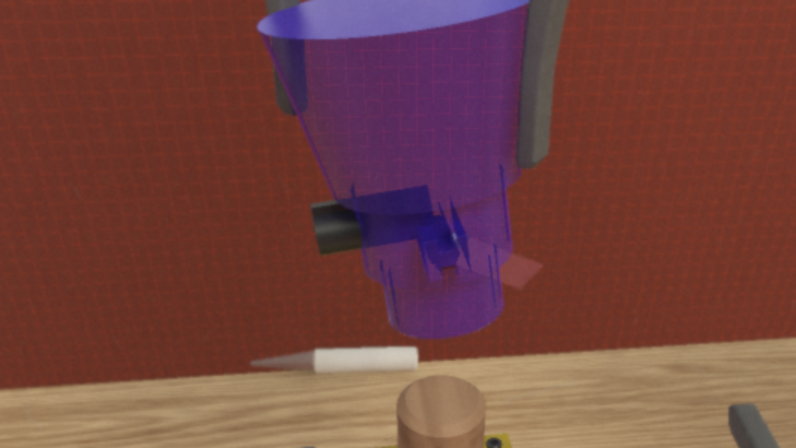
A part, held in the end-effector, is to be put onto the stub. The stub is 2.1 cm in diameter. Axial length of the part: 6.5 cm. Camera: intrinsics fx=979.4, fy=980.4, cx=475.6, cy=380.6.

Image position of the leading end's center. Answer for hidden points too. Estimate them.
[446, 311]
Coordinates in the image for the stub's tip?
[441, 399]
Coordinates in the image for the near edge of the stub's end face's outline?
[441, 425]
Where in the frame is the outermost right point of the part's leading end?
[503, 305]
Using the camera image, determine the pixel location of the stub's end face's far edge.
[442, 374]
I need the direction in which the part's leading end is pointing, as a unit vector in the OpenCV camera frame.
[0.11, 0.85, 0.51]
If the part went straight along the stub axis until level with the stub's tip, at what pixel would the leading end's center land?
[444, 386]
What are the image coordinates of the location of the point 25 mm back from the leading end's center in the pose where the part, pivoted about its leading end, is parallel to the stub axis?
[448, 215]
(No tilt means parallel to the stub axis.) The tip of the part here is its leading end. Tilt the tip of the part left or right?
Left
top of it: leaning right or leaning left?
left
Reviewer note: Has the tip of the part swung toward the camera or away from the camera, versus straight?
The tip has swung 12° toward the camera.
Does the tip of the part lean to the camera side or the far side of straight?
It leans to the camera side, by 12°.
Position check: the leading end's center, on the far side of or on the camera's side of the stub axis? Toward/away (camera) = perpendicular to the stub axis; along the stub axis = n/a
Far side
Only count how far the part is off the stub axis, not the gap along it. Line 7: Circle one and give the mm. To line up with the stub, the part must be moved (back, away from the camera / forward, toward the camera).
Forward, toward the camera, 4.4 mm
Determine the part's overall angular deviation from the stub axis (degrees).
15
